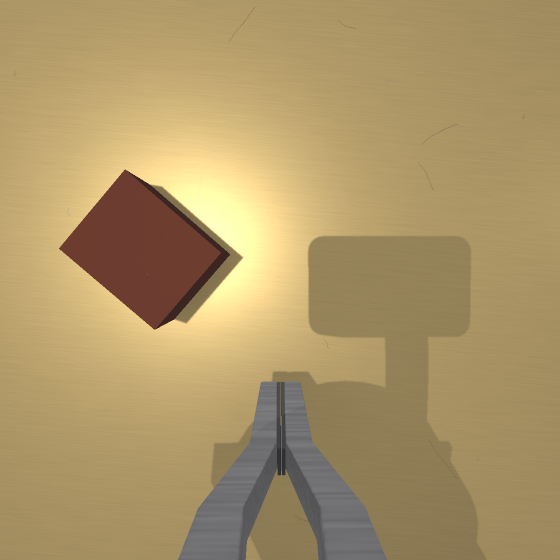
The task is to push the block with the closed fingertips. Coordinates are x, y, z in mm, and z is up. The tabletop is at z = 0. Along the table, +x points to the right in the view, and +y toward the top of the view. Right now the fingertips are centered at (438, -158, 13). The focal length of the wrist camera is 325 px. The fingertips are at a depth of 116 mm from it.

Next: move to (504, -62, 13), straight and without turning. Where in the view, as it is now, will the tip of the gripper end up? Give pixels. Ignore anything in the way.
(474, 118)

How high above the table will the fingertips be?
13 mm

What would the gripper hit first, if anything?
Nothing

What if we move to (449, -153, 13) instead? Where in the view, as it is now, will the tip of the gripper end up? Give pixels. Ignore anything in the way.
(313, 379)

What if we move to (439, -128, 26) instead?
(285, 316)

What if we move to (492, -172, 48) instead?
(499, 507)

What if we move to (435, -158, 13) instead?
(272, 394)

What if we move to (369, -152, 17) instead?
(80, 382)

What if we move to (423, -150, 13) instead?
(240, 370)
